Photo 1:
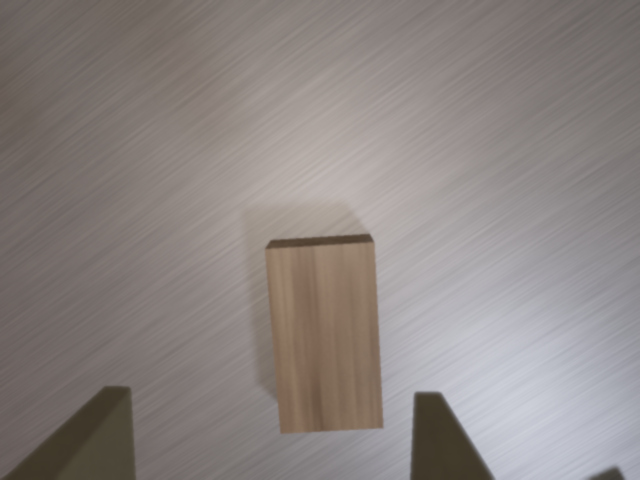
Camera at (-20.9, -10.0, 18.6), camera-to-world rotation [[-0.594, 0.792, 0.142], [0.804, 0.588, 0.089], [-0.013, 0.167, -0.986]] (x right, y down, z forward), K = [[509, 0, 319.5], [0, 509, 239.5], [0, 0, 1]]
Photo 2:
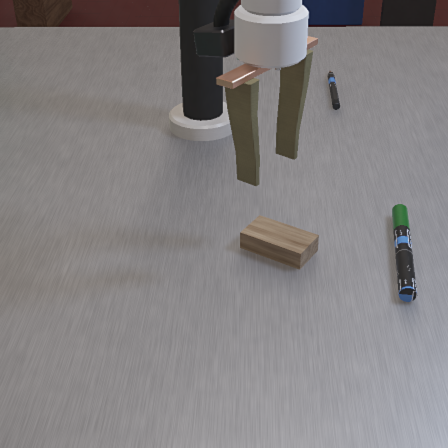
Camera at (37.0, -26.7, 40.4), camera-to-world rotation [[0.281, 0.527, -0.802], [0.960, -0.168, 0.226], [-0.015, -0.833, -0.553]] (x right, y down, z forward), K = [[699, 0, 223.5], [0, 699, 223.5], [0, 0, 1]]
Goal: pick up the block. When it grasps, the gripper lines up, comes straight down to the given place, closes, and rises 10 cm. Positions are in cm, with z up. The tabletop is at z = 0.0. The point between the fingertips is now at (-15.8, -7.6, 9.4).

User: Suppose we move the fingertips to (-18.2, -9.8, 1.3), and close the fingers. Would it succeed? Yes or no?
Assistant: No

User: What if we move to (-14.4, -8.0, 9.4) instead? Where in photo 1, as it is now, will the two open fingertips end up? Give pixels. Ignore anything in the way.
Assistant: (79, 474) and (353, 479)
